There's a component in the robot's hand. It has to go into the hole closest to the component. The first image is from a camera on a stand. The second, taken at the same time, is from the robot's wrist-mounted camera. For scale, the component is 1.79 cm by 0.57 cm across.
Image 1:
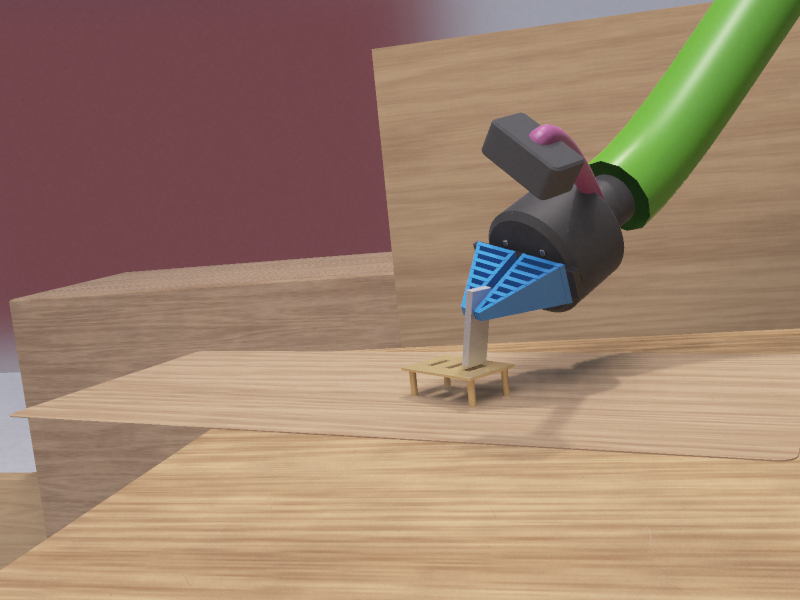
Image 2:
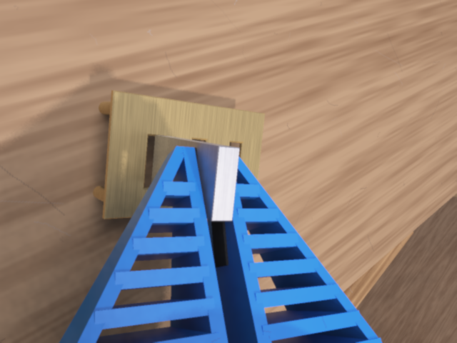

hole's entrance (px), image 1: [476, 367]
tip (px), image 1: [474, 363]
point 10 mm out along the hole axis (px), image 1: [475, 353]
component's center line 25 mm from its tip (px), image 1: [476, 328]
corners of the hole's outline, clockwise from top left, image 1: [463, 370], [482, 364], [489, 365], [469, 371]
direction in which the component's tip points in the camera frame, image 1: [-0.04, 0.96, 0.29]
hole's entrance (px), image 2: [155, 162]
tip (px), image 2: [160, 160]
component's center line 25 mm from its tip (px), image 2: [184, 169]
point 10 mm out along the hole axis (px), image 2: [168, 165]
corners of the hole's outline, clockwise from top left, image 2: [148, 135], [165, 136], [161, 187], [144, 188]
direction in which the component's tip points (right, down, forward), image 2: [-0.44, -0.13, 0.89]
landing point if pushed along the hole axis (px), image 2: [156, 159]
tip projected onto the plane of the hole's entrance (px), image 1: [474, 367]
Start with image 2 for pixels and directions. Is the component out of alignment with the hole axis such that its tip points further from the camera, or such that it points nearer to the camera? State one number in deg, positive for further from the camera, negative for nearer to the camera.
11
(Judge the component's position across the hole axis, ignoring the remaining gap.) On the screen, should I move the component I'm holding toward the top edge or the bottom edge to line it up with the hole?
bottom
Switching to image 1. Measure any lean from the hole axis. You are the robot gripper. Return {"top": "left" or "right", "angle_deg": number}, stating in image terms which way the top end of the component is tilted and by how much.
{"top": "right", "angle_deg": 8}
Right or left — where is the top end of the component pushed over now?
It is pushed over to the right.
